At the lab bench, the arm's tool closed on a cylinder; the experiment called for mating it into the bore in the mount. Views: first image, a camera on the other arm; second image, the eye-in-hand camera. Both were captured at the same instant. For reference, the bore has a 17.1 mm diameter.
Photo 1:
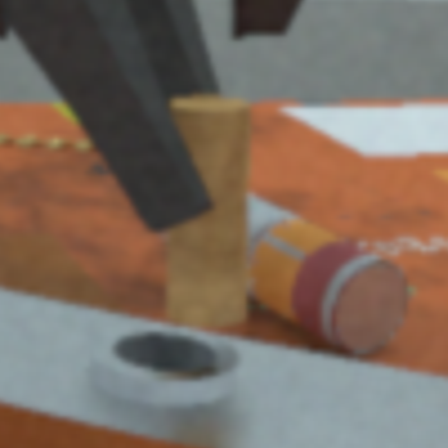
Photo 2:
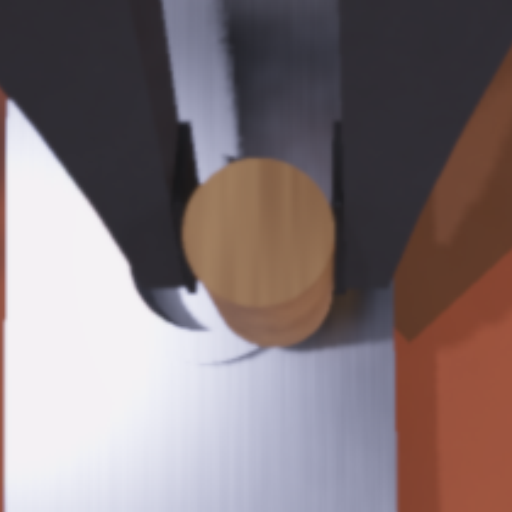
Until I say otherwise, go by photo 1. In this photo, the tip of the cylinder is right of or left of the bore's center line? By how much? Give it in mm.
6 mm right
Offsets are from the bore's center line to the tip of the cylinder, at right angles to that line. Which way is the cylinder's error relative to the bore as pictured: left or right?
Right
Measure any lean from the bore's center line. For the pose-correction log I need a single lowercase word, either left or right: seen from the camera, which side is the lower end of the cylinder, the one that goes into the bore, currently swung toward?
right
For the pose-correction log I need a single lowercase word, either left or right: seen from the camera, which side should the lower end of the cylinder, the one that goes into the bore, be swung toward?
left
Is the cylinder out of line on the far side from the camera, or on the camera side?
On the far side from the camera, 7 mm.
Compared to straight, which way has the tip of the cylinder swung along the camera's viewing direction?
Toward the camera
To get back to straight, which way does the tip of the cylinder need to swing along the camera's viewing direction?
Away from the camera
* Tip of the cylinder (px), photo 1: (206, 314)
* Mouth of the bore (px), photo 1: (164, 351)
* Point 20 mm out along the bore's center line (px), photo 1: (174, 235)
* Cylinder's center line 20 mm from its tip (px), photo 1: (208, 197)
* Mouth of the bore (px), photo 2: (202, 257)
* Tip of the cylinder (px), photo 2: (272, 288)
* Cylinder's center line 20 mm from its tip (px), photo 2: (265, 260)
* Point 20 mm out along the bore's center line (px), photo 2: (179, 241)
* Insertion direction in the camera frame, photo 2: [0.00, 0.08, 1.00]
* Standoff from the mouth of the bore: 5 mm
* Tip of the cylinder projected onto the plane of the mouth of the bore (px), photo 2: (275, 290)
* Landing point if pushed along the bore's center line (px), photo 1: (204, 340)
